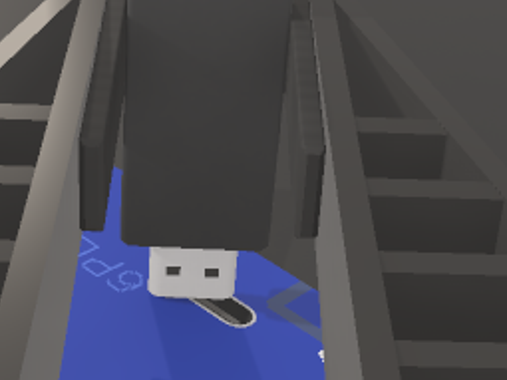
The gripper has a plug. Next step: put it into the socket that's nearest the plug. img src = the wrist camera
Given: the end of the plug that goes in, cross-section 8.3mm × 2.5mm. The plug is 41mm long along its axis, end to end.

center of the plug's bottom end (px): [191, 291]
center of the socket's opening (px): [213, 299]
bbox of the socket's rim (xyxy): [175, 275, 252, 325]
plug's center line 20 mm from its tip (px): [202, 114]
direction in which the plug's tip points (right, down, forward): [-0.09, 0.88, 0.46]
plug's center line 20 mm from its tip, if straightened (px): [229, 110]
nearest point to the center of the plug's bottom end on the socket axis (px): [215, 294]
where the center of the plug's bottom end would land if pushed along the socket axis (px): [190, 296]
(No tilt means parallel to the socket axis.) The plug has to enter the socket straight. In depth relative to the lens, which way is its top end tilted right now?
Toward the lens
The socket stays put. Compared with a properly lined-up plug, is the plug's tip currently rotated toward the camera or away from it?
The tip is rotated 4° away from the camera.
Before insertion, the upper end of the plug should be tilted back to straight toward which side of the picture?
Right
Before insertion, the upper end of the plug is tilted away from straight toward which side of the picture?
Left
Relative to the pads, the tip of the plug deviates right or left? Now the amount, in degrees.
left, 1°
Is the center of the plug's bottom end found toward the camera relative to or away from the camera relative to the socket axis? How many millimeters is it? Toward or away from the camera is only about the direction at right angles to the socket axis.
0 mm
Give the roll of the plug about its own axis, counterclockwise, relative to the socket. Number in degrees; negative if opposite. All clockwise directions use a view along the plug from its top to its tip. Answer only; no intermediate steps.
+41
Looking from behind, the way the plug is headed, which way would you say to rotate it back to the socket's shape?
Clockwise.
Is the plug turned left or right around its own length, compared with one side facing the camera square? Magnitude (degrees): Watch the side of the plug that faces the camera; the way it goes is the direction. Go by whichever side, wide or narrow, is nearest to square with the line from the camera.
right, 1°
